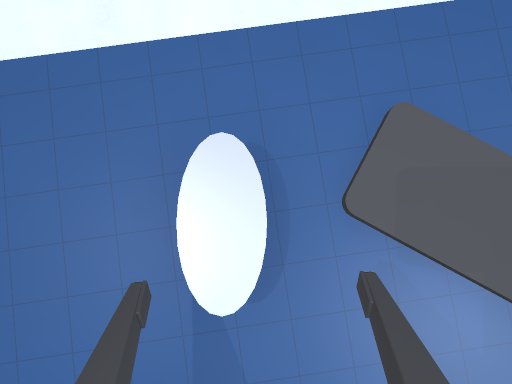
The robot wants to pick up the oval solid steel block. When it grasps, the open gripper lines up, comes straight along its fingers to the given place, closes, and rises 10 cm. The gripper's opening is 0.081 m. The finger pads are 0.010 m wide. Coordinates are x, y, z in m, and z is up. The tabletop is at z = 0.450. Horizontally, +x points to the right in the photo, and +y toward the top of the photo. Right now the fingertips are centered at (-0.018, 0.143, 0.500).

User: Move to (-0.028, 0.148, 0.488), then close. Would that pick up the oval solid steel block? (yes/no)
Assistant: no

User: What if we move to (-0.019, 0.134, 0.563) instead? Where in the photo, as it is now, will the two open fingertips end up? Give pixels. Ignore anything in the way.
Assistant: (71, 362) and (429, 345)

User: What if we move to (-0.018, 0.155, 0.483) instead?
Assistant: (160, 255) and (346, 247)
